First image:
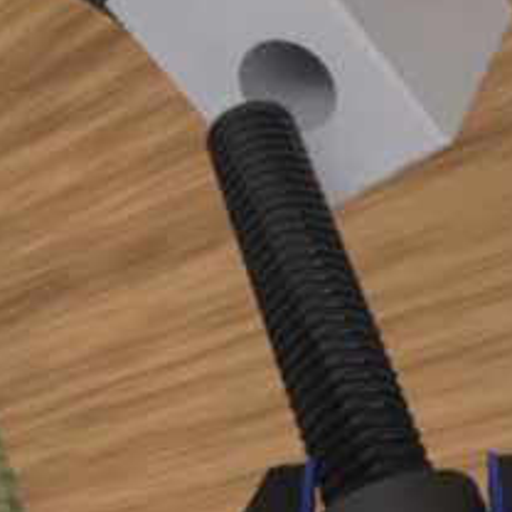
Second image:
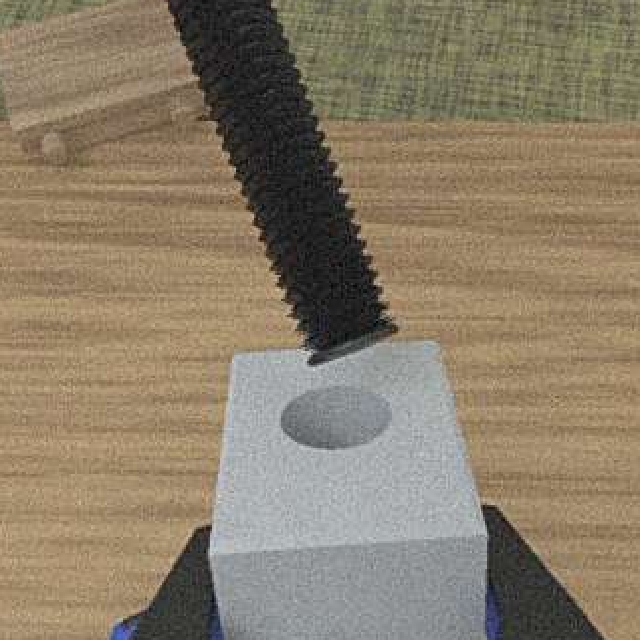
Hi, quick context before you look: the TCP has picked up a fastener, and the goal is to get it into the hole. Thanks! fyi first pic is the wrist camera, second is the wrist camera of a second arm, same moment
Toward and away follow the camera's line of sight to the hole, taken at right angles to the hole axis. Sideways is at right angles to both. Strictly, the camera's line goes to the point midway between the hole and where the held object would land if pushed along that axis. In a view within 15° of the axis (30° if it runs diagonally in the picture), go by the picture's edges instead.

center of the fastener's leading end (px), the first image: (250, 133)
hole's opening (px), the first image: (287, 87)
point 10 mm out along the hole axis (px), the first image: (259, 126)
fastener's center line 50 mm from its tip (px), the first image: (371, 468)
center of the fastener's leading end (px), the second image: (355, 349)
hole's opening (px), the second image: (336, 416)
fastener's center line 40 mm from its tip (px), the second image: (230, 30)
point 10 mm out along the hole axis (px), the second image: (331, 344)
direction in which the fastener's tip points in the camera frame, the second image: [0.36, 0.93, -0.01]
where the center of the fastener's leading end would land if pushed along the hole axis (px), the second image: (358, 412)
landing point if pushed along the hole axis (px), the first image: (275, 100)
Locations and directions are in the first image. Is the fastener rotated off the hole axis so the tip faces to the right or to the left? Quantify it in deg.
left, 36°
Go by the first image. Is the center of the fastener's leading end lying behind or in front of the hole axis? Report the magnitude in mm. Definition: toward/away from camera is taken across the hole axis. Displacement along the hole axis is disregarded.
behind, 3 mm
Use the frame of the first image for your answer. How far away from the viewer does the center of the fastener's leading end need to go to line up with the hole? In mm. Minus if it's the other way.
-3
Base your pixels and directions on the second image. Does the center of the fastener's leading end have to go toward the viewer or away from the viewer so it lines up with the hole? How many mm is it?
toward, 1 mm
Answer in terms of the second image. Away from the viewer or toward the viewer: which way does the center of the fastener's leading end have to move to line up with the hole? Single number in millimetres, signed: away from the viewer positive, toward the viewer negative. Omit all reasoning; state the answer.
-1
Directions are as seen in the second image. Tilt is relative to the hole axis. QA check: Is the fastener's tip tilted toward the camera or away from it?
The tip is tilted 33° toward the camera.
